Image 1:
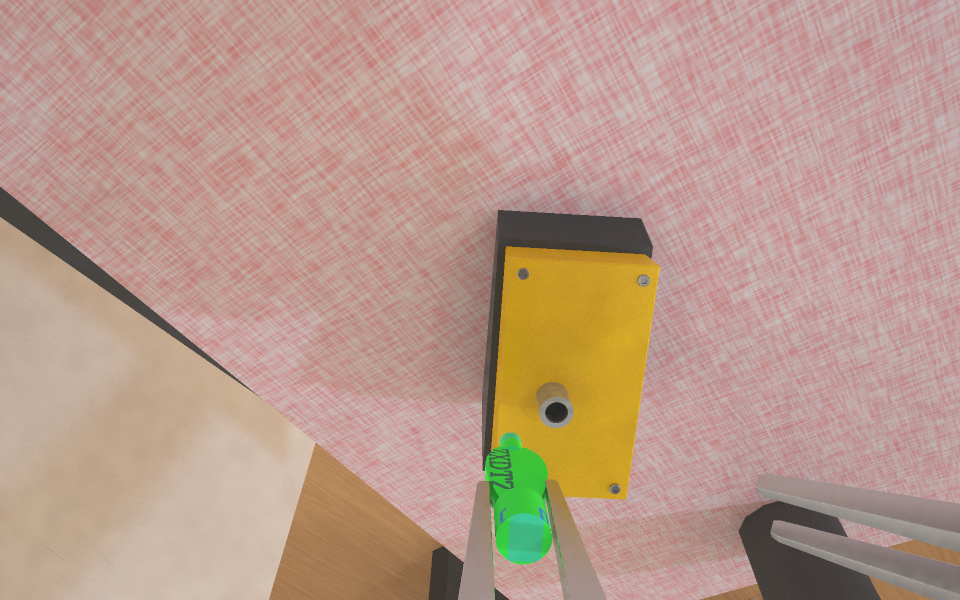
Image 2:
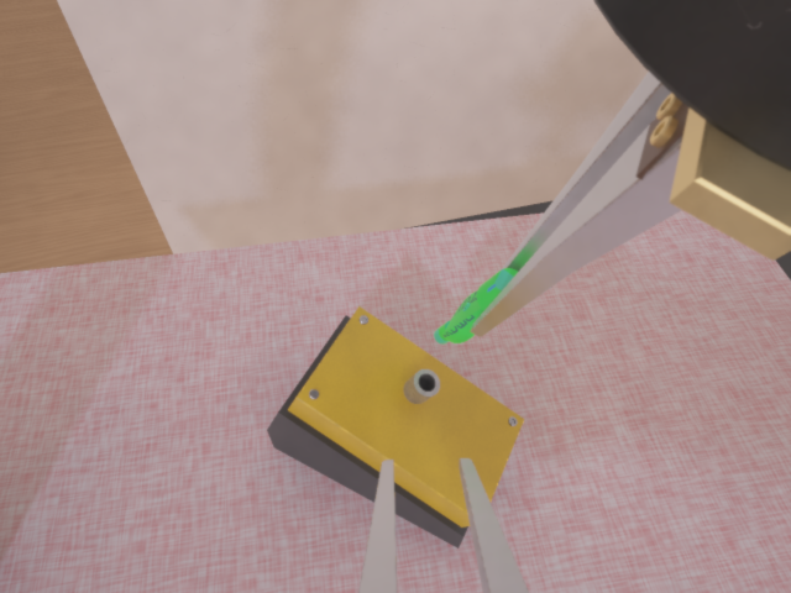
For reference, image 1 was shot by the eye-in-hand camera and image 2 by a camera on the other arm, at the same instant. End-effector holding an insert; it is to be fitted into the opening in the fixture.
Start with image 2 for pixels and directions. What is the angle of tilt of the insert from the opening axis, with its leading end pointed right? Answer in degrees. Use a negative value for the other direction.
-3
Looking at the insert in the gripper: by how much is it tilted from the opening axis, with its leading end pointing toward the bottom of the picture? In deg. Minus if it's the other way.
-2
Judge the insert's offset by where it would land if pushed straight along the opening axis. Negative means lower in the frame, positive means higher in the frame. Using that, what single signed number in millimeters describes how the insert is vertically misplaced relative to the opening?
+18 mm
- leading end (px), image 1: (510, 441)
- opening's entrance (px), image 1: (556, 412)
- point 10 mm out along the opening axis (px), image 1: (560, 426)
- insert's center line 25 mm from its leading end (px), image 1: (515, 478)
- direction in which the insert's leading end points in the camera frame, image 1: [-0.01, -0.21, 0.98]
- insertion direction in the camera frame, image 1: [-0.01, -0.27, 0.96]
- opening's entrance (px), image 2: (427, 382)
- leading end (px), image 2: (441, 336)
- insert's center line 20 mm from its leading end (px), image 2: (463, 320)
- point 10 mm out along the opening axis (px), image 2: (436, 375)
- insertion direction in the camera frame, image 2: [-0.32, 0.43, 0.84]
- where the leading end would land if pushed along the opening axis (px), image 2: (431, 345)
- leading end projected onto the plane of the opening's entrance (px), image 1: (508, 426)
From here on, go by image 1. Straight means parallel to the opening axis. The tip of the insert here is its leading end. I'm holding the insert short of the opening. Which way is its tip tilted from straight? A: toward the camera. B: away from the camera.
B
